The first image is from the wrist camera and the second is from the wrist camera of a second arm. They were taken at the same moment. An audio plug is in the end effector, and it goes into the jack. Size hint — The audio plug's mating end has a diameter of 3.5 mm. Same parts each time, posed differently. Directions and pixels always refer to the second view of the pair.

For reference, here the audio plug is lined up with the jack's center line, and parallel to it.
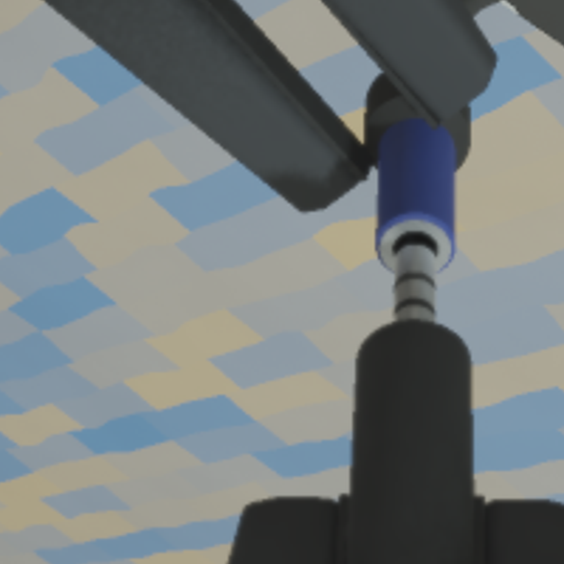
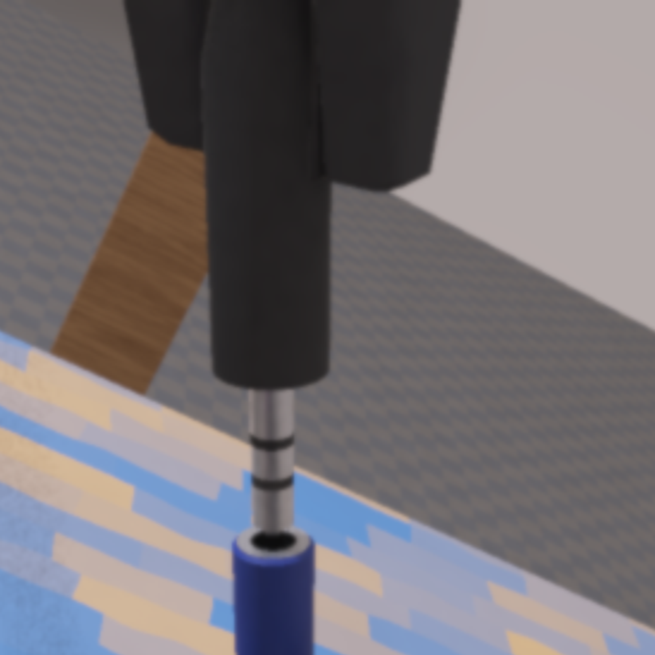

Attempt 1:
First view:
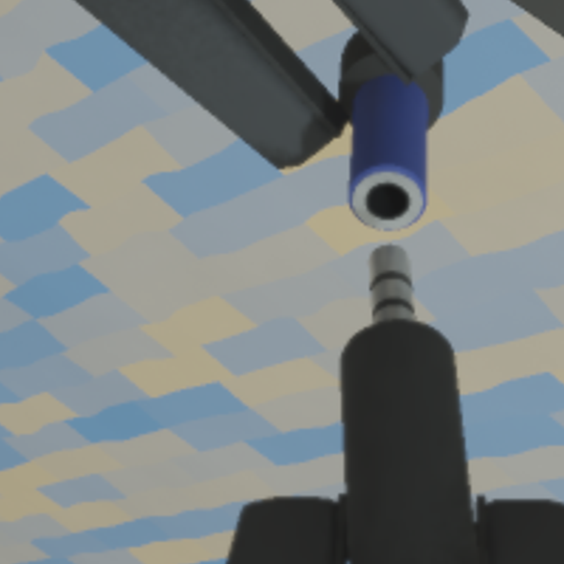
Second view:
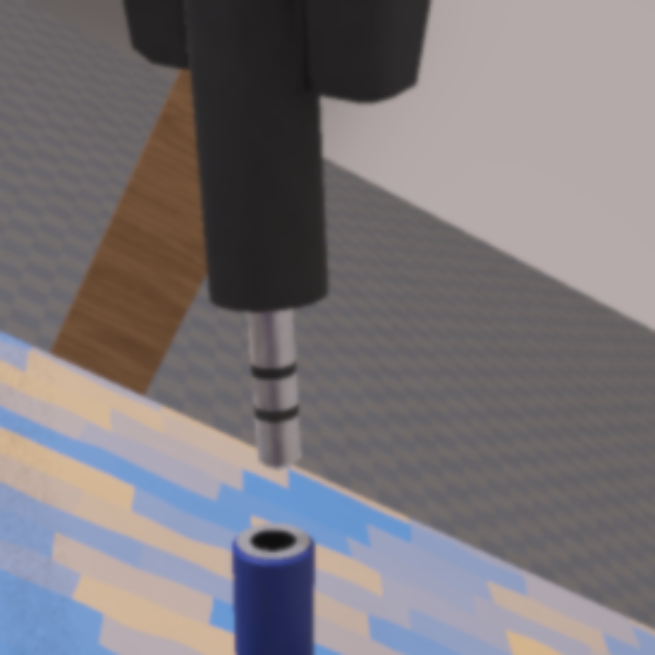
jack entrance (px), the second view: [273, 540]
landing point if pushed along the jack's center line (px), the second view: [280, 535]

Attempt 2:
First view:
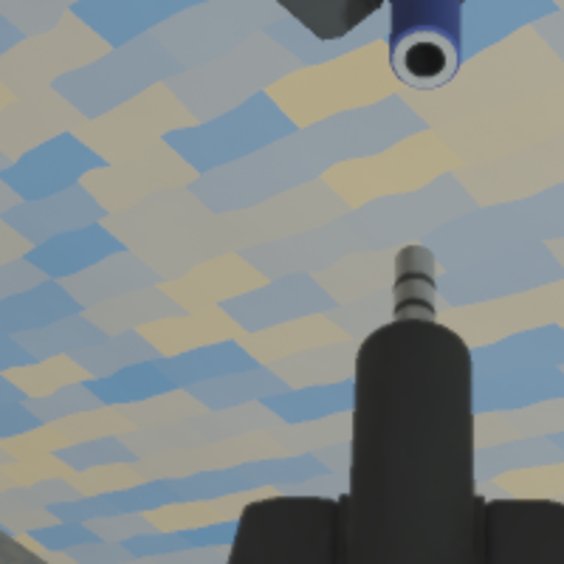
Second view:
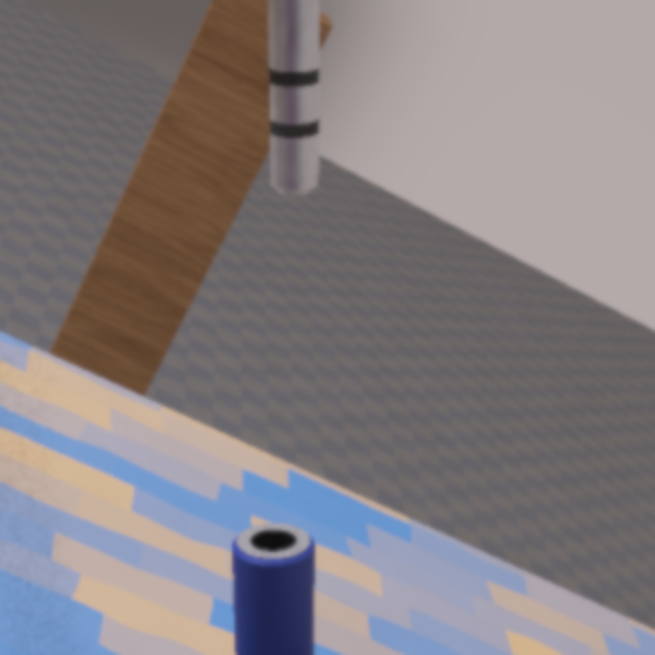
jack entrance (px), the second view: [273, 540]
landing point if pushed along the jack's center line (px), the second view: [296, 534]
